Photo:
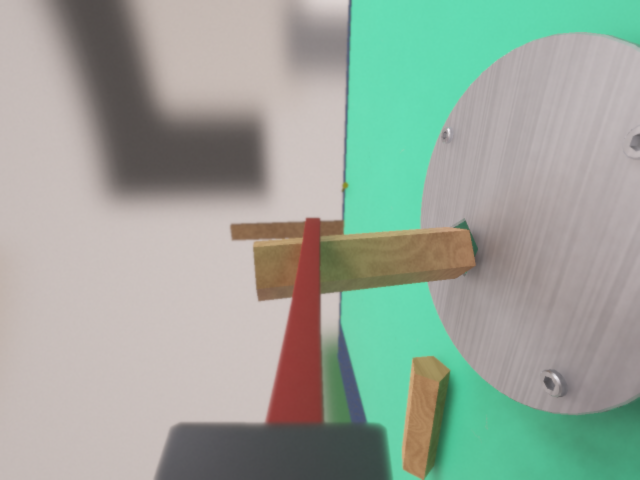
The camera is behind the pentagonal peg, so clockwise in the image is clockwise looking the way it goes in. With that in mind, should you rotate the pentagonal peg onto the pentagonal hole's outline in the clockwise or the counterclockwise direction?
Rotate it in the counterclockwise direction.
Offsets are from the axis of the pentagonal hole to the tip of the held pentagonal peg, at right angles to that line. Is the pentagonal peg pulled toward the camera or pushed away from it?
pulled
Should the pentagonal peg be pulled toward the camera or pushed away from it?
pushed
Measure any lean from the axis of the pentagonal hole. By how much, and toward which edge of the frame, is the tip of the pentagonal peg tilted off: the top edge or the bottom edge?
2.4° toward the top edge
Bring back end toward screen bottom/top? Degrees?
Toward screen top, 2.4°
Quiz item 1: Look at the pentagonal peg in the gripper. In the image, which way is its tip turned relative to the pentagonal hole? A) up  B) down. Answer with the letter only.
A
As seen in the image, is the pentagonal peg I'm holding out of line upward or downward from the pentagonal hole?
downward
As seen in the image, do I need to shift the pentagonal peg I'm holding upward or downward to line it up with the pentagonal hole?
upward
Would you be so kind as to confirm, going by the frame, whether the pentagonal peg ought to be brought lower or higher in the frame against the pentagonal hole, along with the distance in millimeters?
Higher, 1.7 mm
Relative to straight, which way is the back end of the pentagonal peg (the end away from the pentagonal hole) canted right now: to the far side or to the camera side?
Camera side
